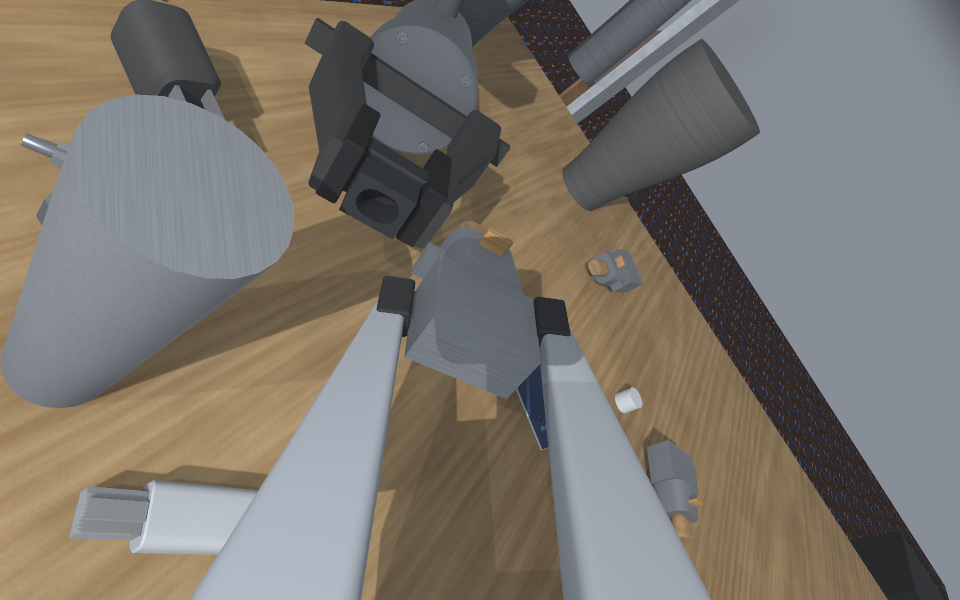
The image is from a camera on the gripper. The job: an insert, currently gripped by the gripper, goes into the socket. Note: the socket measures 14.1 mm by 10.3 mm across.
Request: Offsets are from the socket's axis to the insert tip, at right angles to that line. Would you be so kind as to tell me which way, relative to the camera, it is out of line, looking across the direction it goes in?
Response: Away from the camera

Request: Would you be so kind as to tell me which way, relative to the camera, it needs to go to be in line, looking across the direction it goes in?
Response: Toward the camera

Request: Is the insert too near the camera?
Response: No

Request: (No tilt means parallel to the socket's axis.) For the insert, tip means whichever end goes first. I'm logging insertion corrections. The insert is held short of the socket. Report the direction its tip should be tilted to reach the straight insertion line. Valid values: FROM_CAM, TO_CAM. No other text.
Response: FROM_CAM

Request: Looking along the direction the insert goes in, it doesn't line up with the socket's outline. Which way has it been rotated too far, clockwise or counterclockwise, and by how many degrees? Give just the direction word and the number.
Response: counterclockwise 3

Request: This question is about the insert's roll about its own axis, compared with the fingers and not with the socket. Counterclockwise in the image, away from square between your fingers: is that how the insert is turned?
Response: No

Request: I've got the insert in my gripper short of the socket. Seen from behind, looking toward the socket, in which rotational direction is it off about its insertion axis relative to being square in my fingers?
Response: Clockwise

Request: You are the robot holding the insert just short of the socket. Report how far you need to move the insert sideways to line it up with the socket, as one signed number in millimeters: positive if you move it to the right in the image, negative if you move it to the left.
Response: -32.1 mm

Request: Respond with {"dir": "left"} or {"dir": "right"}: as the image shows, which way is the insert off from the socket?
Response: {"dir": "right"}

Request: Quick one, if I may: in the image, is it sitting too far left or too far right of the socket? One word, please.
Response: right
